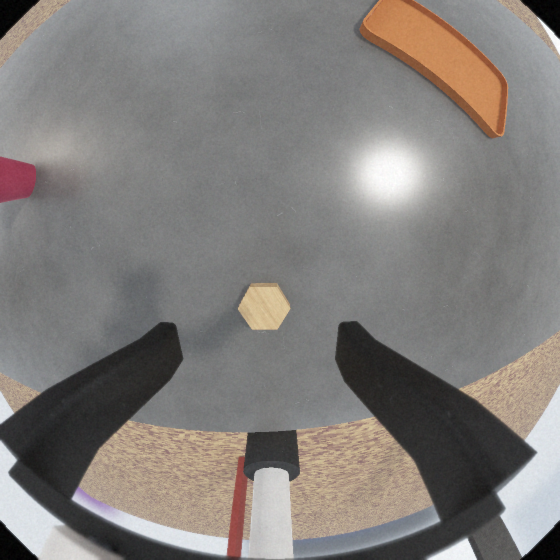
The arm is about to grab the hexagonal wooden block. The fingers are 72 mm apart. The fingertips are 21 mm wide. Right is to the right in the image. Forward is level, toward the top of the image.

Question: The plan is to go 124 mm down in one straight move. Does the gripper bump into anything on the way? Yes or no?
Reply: Yes
